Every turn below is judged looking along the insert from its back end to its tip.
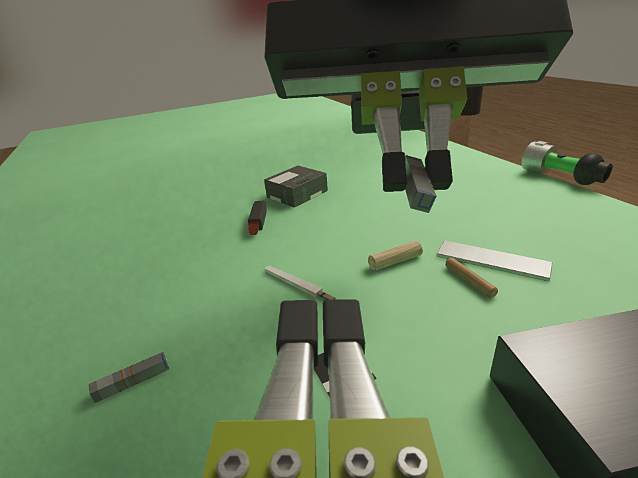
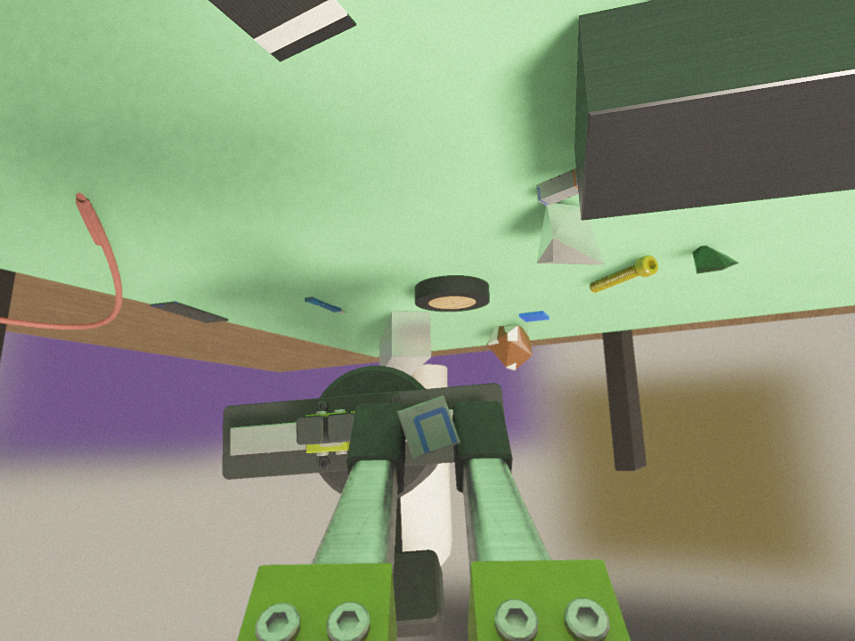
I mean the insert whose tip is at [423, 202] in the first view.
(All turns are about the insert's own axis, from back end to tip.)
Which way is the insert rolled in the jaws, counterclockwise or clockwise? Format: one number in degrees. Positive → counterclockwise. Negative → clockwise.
18
